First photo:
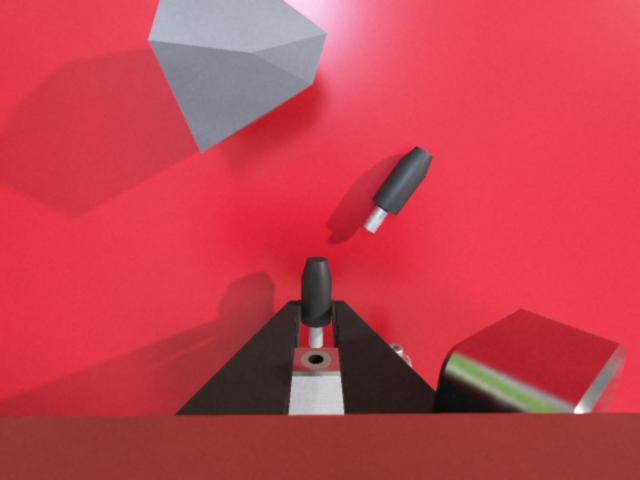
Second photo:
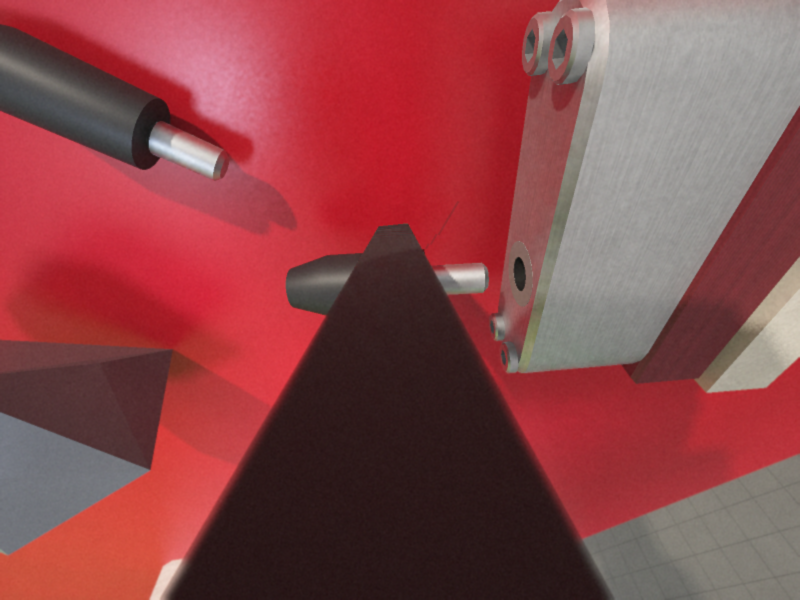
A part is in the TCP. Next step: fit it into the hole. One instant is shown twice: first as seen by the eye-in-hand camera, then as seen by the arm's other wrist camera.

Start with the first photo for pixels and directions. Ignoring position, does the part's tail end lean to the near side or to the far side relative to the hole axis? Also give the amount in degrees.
3° to the far side
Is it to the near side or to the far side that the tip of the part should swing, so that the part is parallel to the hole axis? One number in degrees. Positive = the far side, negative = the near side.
3
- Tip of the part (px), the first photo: (315, 346)
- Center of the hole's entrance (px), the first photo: (315, 359)
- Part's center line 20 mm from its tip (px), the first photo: (316, 298)
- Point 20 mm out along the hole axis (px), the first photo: (315, 314)
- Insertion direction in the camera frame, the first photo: [0.00, 0.96, 0.29]
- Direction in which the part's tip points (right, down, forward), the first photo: [-0.01, 0.97, 0.24]
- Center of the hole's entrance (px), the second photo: (519, 274)
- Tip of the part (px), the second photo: (486, 277)
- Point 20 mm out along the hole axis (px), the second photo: (409, 284)
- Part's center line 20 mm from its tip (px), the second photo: (377, 283)
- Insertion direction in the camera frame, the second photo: [1.00, -0.09, -0.02]
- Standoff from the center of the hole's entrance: 6.0 mm
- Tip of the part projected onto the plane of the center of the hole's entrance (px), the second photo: (519, 274)
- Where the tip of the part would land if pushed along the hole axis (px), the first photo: (315, 359)
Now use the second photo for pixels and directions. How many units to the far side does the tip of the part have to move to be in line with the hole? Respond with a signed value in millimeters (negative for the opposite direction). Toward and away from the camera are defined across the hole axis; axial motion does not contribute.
0.1
